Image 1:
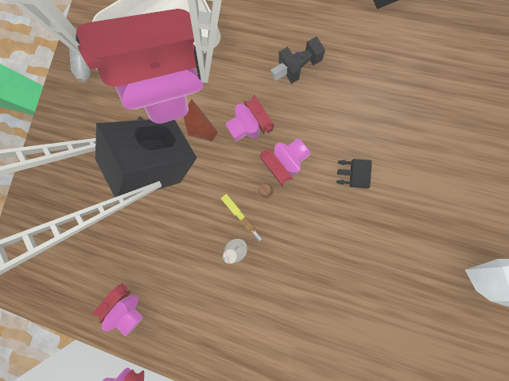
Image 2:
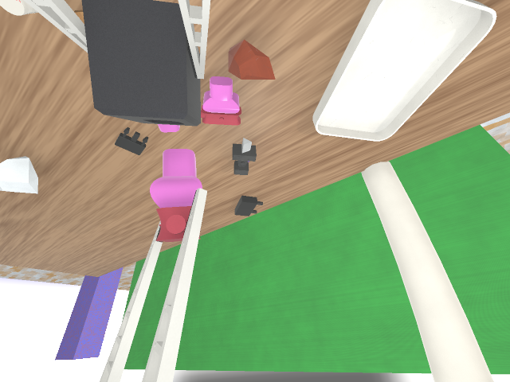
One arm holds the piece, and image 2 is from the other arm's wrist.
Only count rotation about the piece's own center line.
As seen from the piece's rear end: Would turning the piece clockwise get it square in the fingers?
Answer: Yes

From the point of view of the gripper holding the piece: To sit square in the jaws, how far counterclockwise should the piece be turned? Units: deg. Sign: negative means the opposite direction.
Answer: -26

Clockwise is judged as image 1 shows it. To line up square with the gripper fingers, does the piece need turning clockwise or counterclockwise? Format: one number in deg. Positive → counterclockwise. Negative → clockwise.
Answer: -26

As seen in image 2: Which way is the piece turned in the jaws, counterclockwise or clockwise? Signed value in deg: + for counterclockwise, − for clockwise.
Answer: 26
